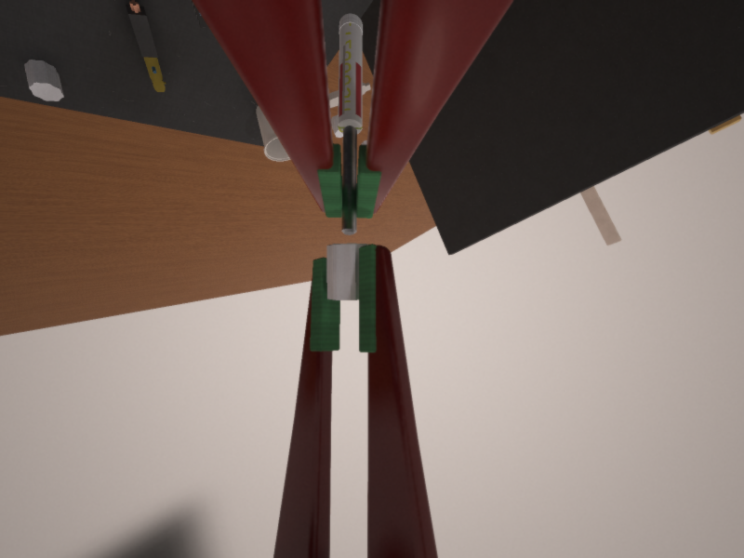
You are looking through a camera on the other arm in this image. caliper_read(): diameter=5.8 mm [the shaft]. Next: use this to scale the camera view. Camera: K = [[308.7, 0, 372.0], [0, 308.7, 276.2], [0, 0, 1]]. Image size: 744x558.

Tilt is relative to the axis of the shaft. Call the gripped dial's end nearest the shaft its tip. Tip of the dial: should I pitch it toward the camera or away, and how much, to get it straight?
Away, 12.5°

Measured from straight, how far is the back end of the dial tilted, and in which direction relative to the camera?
12.5°, away from the camera
